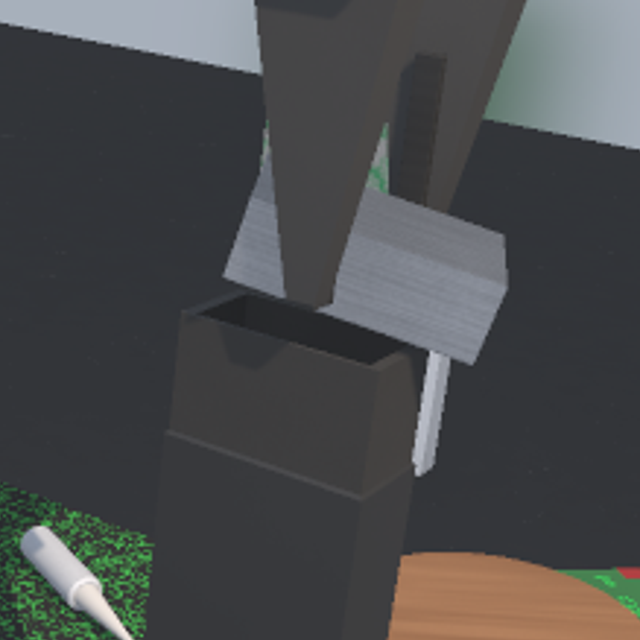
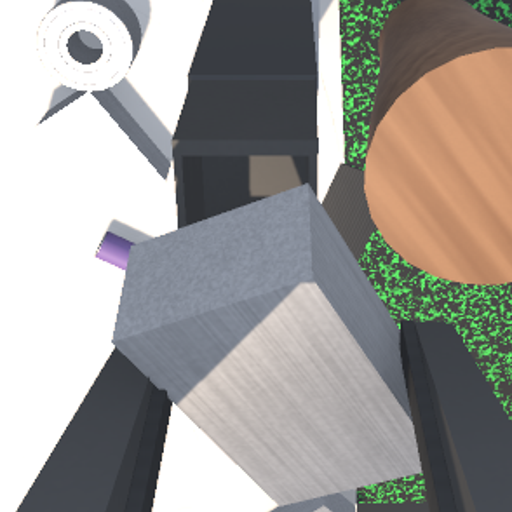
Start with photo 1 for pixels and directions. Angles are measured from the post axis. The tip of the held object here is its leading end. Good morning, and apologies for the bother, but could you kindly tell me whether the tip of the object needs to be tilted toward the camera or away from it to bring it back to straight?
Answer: Toward
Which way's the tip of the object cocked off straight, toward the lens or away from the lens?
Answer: Away
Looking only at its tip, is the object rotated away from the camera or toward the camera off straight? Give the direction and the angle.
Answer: Away from the camera, 5°
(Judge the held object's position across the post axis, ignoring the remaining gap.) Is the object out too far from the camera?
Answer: Yes
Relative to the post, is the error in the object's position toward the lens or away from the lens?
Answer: Away from the lens
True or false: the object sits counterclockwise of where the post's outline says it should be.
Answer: True.
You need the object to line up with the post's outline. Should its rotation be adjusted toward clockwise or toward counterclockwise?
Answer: It should be adjusted toward clockwise.
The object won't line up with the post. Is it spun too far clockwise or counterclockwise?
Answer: It's spun 25° too far counterclockwise.
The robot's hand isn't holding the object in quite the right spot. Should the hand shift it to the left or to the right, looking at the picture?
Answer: It should shift it to the left.
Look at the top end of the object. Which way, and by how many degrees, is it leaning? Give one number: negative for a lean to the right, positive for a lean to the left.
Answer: -12°
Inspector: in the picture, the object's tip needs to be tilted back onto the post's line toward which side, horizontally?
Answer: Right
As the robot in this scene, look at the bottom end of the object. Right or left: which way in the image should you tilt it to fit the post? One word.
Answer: right
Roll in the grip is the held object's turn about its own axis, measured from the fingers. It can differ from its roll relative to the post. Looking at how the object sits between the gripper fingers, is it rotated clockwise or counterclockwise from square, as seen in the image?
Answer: Counterclockwise
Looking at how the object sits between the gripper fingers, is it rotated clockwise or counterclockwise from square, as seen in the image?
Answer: Counterclockwise
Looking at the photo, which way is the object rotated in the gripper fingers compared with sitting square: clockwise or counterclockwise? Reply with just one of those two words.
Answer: counterclockwise
